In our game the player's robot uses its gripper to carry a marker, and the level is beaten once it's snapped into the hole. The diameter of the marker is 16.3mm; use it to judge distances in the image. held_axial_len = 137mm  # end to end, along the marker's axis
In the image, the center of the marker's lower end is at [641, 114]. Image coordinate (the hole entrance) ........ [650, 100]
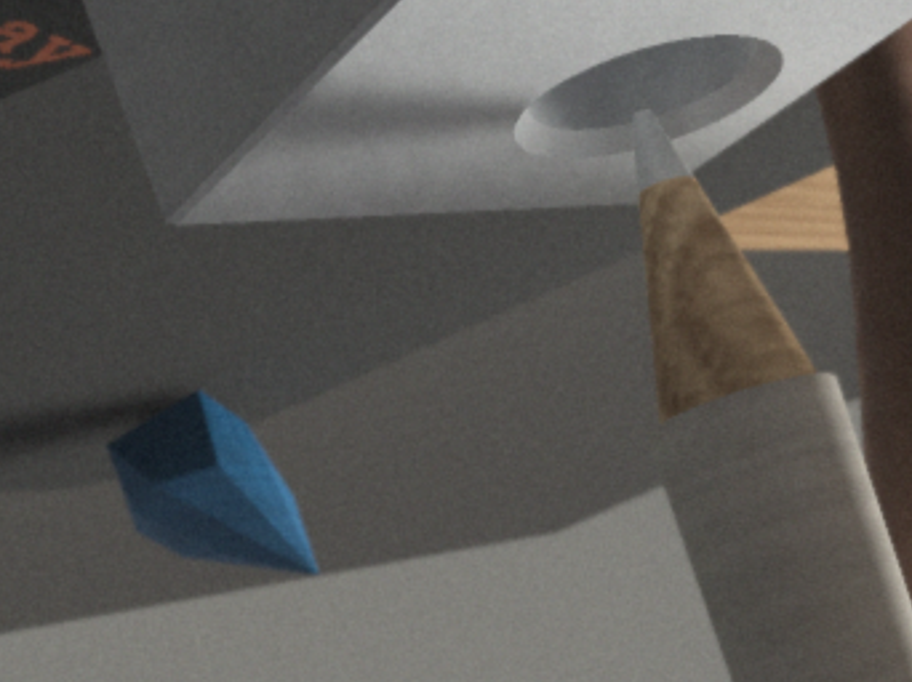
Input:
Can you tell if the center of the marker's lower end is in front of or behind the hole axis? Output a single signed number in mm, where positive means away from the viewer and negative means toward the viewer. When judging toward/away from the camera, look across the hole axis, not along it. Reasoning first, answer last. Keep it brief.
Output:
Leading end at [641, 114], hole at [650, 100]
Gap along the axis ≈ 0.2 mm
Pushed straight in, it lands at [641, 112]
Its miss has a component of 8.6 px away from the viewer
Scale that way ≈ 4.23 px/mm
Offset = 8.6 / 4.23 = 2.0 mm
So: 2.0
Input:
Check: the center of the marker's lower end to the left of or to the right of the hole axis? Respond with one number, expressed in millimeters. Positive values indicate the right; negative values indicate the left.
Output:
-1.0
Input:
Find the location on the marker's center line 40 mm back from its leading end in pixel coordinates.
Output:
[802, 586]
